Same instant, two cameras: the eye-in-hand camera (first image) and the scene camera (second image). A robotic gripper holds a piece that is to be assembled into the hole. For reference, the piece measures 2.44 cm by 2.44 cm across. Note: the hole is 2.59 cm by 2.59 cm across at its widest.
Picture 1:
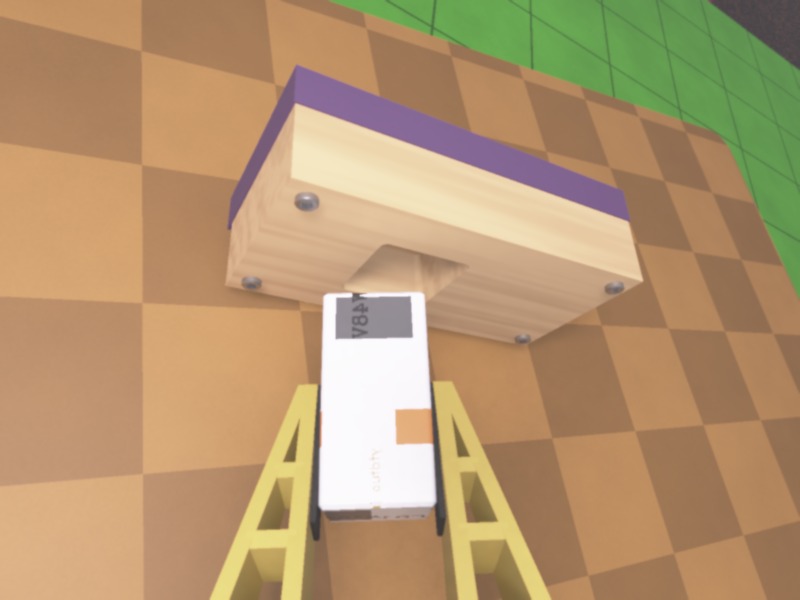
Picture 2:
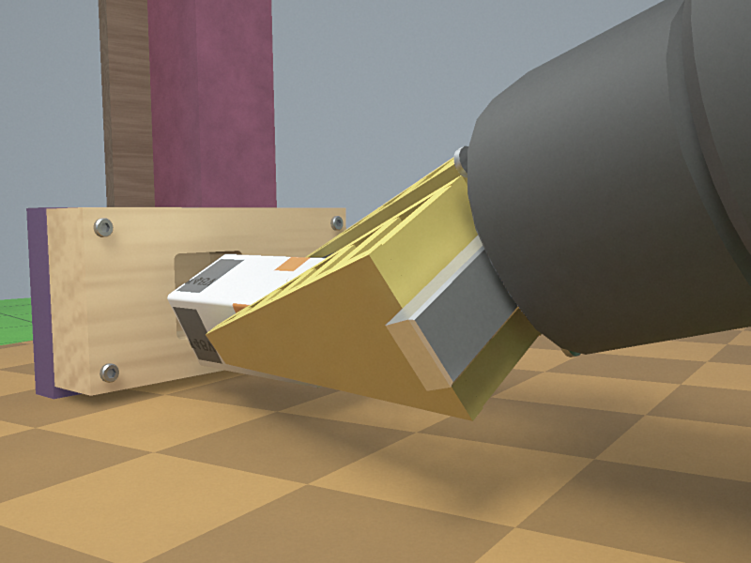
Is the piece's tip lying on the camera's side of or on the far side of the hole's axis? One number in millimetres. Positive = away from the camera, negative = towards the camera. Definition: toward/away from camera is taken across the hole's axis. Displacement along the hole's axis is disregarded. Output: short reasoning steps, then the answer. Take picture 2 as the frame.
Picture 2: tip at (212, 309), hole at (210, 293)
Picture 1: tip at (374, 312), hole at (404, 277)
Let g be the gap along the axis, d the offset away from picture 2's camera, and s the offset downward in picture 2
s ≈ 4.6 mm
In picture 2 it looks 1.0 mm out along the axis: 0.61 g + 0.79 d - 0.01 s = 1.0
In picture 1 it looks 8.7 mm out along the axis: 0.88 g + 0.31 d + 0.37 s = 8.7
Solving: g = 10.3 mm, d = -6.6 mm
Answer: -6.6
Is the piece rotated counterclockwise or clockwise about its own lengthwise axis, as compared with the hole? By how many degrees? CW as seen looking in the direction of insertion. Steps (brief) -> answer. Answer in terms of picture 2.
Across its tip, its midline runs from (197, 276) to (227, 341)
Matched to the hole, that would run from (211, 271) to (213, 347)
So it's rolled about 27° counterclockwise
Answer: Counterclockwise, 27 deg
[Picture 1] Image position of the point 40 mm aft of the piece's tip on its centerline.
(377, 470)
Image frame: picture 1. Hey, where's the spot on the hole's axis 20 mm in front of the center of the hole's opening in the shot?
(407, 346)
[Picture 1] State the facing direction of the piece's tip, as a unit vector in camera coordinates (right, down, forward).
[-0.03, -0.90, 0.44]
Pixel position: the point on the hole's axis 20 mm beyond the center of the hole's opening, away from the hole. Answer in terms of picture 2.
(253, 297)
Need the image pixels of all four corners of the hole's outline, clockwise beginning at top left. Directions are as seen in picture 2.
(173, 253), (242, 250), (244, 330), (176, 340)
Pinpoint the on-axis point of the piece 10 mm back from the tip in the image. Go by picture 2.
(234, 311)
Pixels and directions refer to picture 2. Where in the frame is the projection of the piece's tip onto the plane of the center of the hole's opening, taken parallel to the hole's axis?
(191, 307)
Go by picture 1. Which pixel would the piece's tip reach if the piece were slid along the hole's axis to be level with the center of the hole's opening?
(373, 277)
